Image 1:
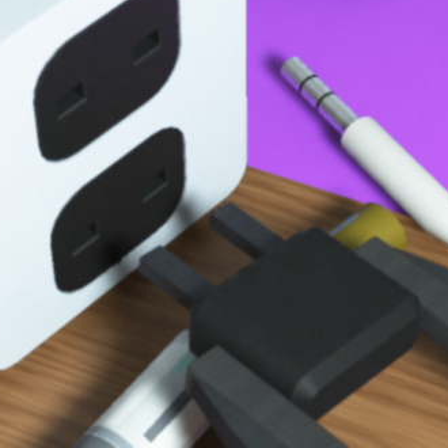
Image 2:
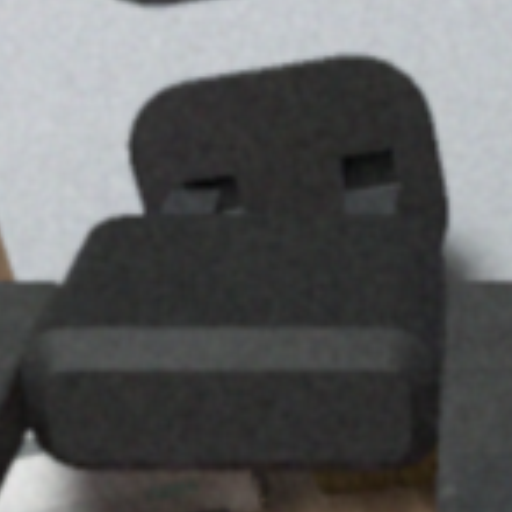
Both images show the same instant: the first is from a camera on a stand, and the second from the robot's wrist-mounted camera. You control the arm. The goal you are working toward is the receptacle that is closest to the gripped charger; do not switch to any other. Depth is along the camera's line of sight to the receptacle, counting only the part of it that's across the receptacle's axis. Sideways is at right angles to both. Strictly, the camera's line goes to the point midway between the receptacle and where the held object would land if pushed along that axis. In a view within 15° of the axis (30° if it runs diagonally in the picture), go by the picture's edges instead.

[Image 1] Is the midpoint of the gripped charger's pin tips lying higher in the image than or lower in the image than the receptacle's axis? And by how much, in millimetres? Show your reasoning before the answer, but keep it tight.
Leading end at [183, 234], receptacle at [120, 210]
Gap along the axis ≈ 17.9 mm
Pushed straight in, it lands at [126, 192]
Its miss has a component of 18.3 px up in the image
Scale that way ≈ 4.46 px/mm
Offset = 18.3 / 4.46 = 4.1 mm
Final answer: 4.1 mm higher
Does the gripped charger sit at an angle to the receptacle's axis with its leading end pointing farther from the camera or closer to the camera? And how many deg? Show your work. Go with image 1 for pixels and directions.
If it were straight, the gripped charger would be seen about 62° from end-on
It's seen about 62° from end-on
Its back end leans 62 - 62 = 0°
Final answer: 0°
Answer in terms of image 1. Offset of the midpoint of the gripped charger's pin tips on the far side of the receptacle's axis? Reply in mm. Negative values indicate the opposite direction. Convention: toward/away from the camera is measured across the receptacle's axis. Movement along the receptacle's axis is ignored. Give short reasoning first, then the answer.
Image 1: leading end at [183, 234], receptacle at [120, 210]
Image 2: leading end at [285, 203], receptacle at [290, 184]
Let g be the gap along the axis, d the offset away from image 1's camera, and s the offset downward in image 1
s ≈ -4.1 mm
In image 1 it looks 14.0 mm out along the axis: 0.87 g + 0.5 d = 14.0
In image 2 it looks -0.1 mm across the axis (right is positive): 0.83 d - 0.56 s = -0.1
Solving: g = 17.8 mm, d = -2.9 mm
Final answer: -2.9
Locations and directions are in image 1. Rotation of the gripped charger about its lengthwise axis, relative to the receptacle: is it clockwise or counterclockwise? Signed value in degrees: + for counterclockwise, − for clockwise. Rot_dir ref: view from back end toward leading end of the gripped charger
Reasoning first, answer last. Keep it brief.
Across its leading end, its midline runs from [137, 263] to [227, 206]
Matched to the receptacle, that would run from [137, 271] to [228, 199]
So it's rolled about 10° clockwise
Final answer: -10
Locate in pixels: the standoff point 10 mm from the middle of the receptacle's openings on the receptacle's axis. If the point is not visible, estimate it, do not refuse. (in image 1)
[152, 234]
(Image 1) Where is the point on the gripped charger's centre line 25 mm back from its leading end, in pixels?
[267, 297]
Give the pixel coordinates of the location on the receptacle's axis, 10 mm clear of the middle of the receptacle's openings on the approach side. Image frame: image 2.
[283, 213]
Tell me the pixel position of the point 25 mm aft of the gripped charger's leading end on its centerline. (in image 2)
[261, 292]
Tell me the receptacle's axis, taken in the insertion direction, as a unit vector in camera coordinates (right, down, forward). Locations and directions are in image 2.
[0.00, -0.46, 0.89]
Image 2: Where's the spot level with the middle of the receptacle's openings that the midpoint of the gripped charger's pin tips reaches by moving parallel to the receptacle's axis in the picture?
[298, 151]
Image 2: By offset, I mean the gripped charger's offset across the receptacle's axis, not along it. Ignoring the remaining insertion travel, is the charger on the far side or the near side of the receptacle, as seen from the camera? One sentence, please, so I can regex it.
It is on the near side.
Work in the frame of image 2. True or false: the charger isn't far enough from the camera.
True
